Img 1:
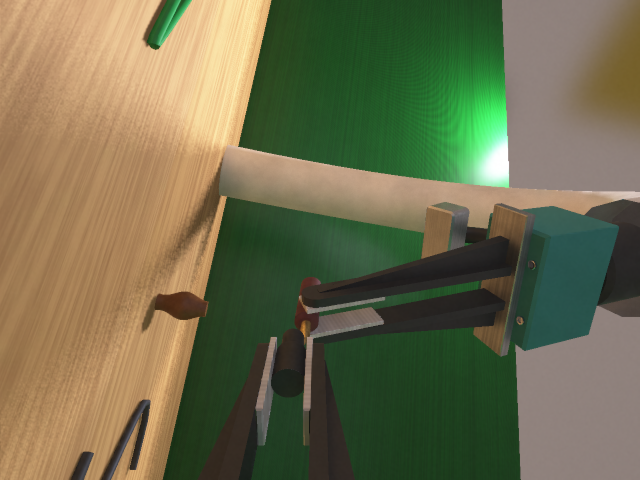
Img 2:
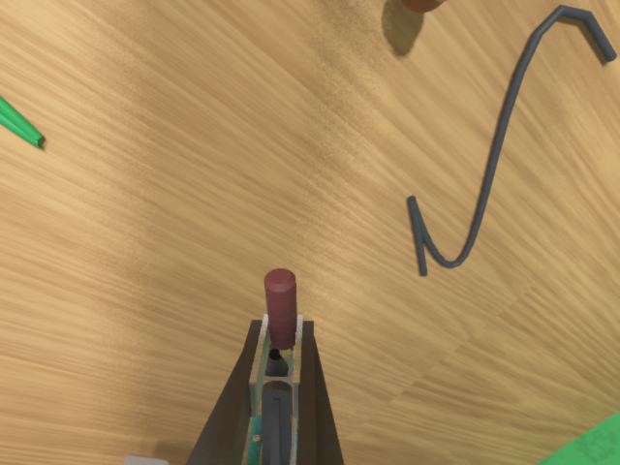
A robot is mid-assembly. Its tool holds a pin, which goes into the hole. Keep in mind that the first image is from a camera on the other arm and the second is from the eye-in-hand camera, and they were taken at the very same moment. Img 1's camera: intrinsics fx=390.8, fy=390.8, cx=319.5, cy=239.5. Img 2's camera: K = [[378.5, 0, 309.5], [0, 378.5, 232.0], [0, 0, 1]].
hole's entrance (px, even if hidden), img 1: (293, 337)
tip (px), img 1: (303, 344)
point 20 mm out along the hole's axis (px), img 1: (296, 314)
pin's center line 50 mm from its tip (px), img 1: (310, 289)
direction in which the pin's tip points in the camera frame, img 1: [-0.04, 0.36, -0.93]
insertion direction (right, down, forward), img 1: [0.00, 0.31, -0.95]
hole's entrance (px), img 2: (276, 354)
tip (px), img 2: (285, 360)
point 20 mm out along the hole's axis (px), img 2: (276, 327)
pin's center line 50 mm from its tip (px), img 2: (280, 288)
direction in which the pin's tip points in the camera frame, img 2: [-0.01, 0.76, 0.65]
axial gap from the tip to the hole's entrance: 2 mm
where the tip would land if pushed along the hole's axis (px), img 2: (285, 362)
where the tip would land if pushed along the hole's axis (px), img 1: (303, 346)
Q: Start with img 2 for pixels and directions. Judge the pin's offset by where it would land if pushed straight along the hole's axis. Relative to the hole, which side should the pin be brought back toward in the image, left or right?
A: Left
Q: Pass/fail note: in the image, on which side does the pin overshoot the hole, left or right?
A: Right
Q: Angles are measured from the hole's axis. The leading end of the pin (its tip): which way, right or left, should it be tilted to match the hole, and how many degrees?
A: Left, 3.0°
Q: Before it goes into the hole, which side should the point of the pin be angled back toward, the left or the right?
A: It should be angled back toward the left.
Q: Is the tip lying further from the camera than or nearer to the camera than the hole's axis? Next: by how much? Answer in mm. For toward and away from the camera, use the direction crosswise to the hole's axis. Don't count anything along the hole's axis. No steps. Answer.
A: nearer, 4 mm
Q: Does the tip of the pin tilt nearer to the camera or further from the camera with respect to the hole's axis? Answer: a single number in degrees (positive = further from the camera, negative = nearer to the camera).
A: 2.2
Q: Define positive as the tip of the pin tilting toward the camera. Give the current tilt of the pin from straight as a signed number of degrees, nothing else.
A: -2.2
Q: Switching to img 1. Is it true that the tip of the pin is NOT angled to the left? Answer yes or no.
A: no
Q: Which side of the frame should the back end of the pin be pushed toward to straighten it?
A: Left
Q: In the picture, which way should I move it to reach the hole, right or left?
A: left
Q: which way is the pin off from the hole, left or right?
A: right
